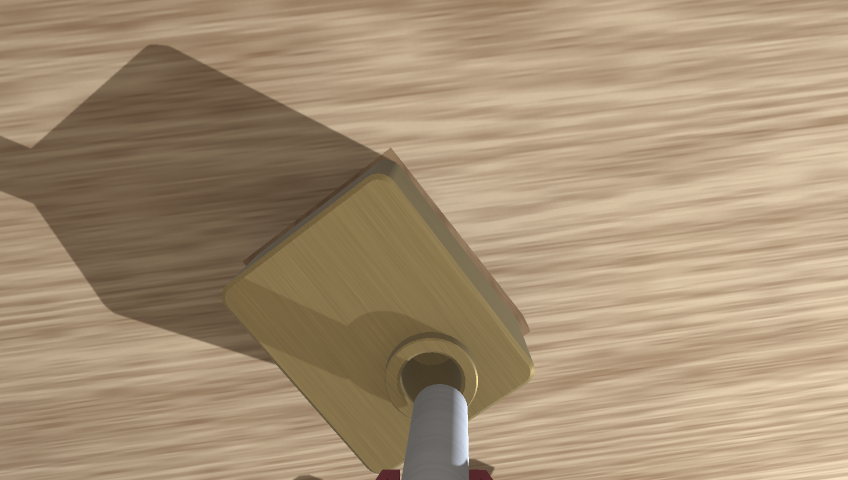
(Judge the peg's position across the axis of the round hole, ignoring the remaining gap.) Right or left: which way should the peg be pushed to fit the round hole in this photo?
It should be pushed to the left.
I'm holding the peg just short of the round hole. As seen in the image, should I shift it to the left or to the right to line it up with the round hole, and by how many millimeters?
To the left, 2 mm
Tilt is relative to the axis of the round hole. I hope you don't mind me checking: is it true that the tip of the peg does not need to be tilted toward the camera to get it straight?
No
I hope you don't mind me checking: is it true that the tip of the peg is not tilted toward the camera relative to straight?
Yes
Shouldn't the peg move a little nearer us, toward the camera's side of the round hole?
Yes
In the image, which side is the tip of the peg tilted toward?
Right
